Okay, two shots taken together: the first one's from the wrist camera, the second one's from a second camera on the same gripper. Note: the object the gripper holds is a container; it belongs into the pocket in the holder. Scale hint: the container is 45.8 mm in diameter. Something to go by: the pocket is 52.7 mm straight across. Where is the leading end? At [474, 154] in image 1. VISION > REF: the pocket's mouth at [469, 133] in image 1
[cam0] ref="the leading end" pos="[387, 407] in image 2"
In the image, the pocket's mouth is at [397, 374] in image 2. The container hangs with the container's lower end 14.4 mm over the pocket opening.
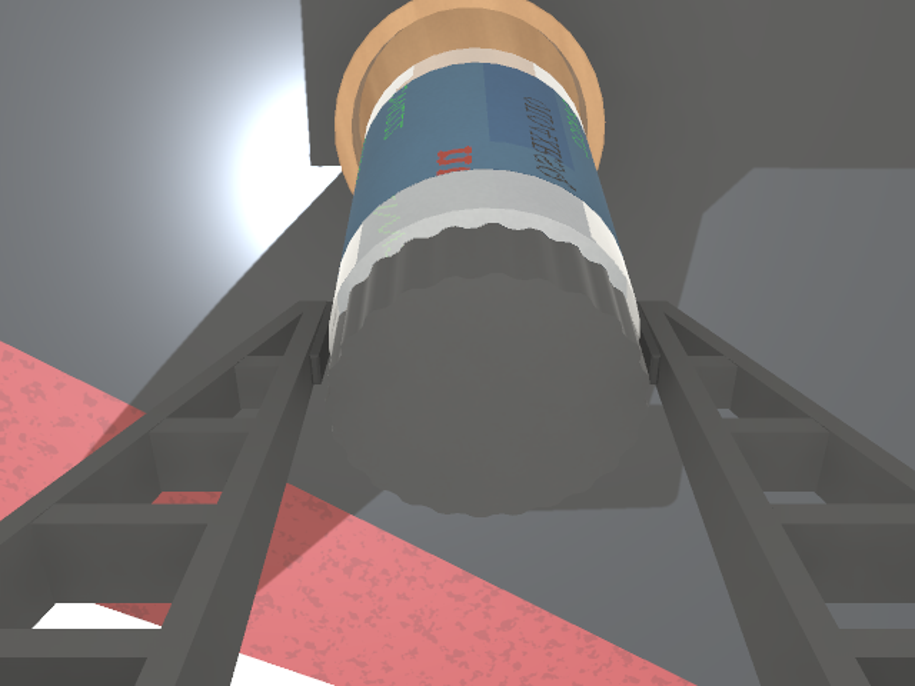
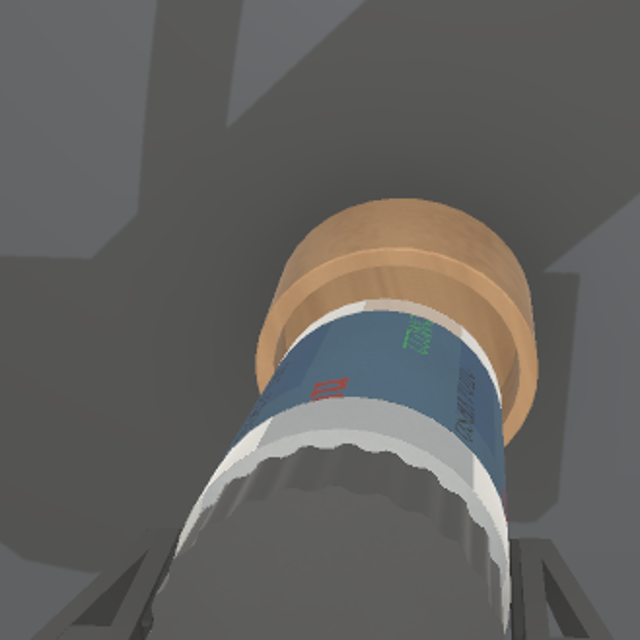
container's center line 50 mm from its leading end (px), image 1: [481, 287]
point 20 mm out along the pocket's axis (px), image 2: [389, 434]
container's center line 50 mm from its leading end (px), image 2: [355, 534]
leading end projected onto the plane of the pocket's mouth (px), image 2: [392, 366]
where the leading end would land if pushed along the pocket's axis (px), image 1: [474, 142]
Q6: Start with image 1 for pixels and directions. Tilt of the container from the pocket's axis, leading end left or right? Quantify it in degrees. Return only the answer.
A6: left, 1°
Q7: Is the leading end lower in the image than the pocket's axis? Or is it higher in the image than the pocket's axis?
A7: lower
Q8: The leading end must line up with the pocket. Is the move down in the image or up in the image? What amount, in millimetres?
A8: up, 2.0 mm
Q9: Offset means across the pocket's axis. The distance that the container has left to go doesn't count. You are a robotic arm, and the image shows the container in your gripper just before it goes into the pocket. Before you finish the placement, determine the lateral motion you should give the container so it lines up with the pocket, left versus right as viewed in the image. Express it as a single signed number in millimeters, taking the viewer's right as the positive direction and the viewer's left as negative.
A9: -1.0 mm
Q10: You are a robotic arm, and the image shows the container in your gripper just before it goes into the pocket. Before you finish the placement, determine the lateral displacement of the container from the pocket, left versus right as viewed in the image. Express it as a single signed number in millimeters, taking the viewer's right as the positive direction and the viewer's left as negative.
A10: +1.0 mm
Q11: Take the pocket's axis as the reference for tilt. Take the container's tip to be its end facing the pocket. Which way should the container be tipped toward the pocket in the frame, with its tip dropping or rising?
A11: dropping
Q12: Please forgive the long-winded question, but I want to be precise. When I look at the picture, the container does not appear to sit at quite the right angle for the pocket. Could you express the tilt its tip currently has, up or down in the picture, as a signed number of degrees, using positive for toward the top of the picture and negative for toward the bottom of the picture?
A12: +15°
